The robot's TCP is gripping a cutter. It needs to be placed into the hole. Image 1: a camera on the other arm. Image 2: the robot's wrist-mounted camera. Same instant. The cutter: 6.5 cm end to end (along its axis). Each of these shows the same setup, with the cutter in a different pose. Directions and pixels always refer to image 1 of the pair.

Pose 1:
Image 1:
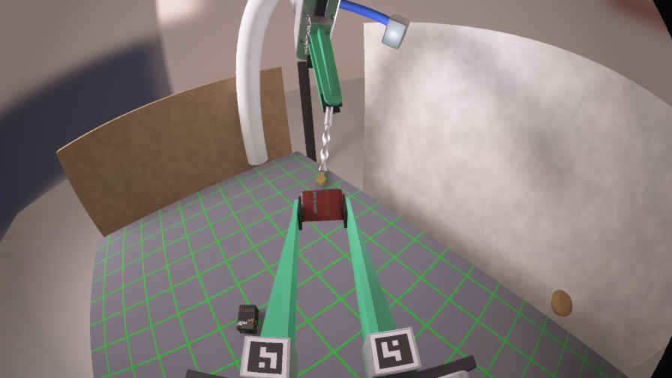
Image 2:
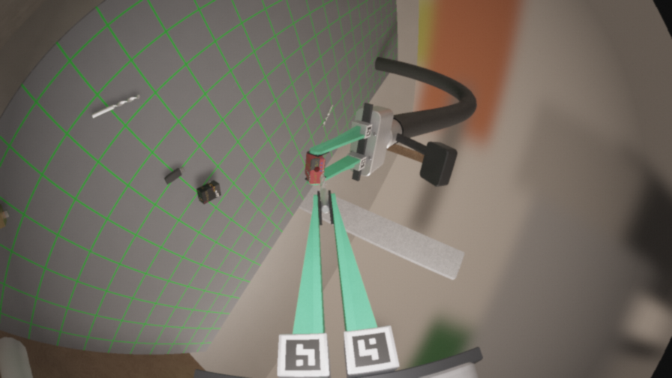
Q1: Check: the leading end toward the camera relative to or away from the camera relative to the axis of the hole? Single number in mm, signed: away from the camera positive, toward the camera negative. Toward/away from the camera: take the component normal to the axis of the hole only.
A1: -2
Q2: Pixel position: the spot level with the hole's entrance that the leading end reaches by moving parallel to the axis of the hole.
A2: (323, 189)

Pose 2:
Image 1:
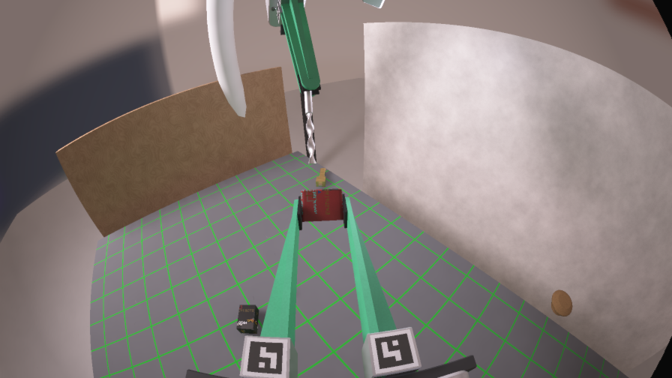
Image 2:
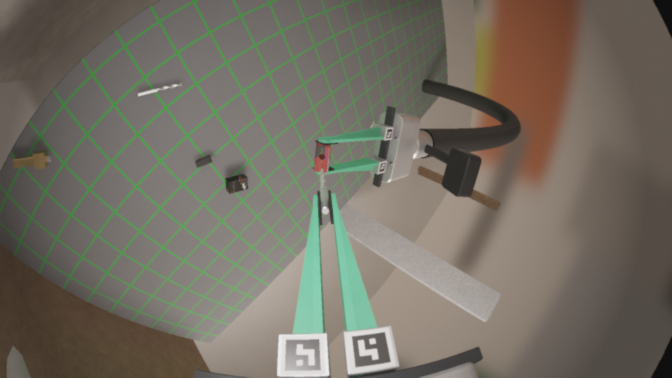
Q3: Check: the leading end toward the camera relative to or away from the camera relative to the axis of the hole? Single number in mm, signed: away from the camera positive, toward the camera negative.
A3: -1
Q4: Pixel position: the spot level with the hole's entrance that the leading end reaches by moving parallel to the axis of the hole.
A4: (313, 190)

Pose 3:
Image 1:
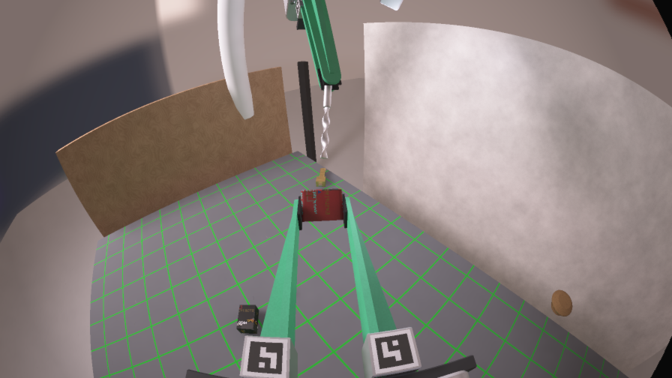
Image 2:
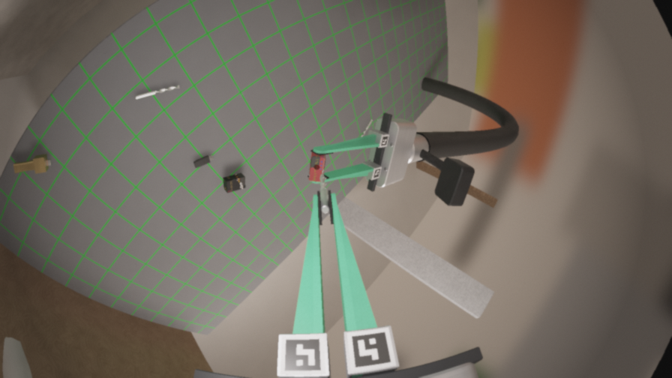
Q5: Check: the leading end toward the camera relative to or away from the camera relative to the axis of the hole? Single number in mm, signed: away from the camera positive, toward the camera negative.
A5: -5
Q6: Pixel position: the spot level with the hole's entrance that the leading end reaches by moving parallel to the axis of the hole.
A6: (325, 189)

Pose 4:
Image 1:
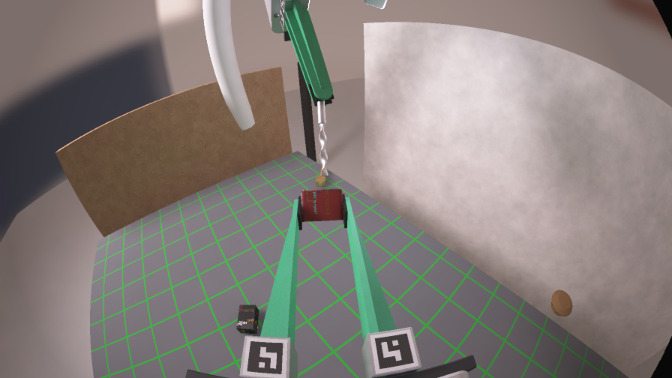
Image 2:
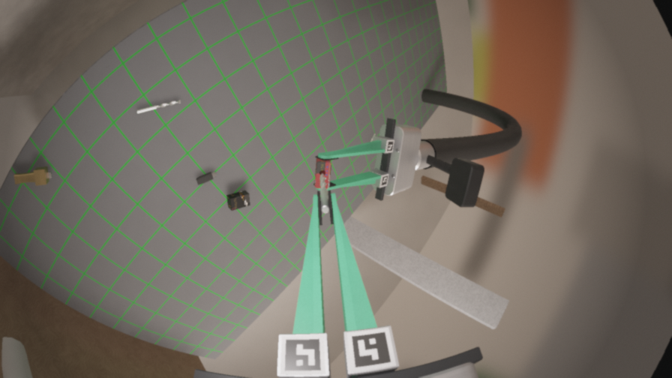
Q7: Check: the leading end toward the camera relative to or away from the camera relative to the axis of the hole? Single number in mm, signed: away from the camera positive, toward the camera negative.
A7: 0
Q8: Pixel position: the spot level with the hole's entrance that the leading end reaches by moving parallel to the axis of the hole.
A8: (325, 190)

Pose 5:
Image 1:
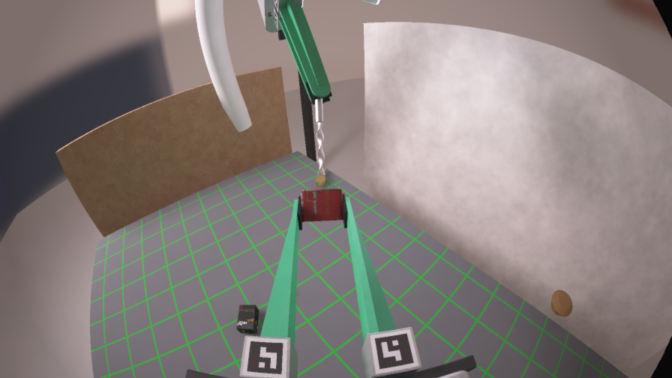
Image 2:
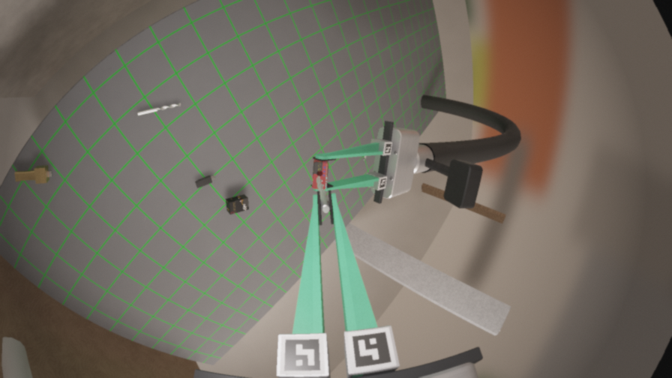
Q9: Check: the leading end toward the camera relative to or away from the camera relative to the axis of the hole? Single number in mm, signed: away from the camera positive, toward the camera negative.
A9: +1
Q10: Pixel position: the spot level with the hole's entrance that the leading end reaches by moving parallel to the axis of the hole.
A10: (322, 190)
